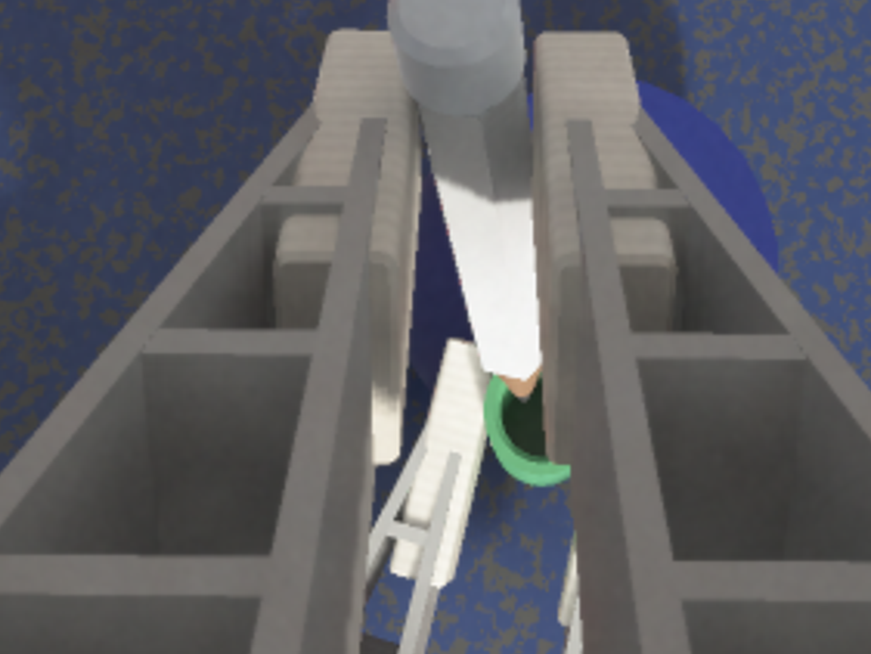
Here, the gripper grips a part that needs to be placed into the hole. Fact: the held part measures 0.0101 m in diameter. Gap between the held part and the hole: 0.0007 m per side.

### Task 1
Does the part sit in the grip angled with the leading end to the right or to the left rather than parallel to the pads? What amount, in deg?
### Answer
5 degrees right
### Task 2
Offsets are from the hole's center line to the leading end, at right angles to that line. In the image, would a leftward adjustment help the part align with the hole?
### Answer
No
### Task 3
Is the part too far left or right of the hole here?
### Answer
left
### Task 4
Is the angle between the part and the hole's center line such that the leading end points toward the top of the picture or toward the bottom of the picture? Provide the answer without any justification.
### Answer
Down
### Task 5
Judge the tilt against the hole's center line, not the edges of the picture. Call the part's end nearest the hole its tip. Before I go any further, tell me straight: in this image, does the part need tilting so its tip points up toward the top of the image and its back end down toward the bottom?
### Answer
Yes
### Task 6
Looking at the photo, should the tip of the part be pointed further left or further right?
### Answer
It should be pointed further left.
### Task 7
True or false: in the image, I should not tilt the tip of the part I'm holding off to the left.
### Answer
False
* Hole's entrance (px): (541, 410)
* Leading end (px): (524, 398)
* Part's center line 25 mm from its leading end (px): (511, 328)
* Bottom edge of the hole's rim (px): (542, 456)
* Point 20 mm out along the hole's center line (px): (541, 392)
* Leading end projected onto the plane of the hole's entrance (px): (525, 409)
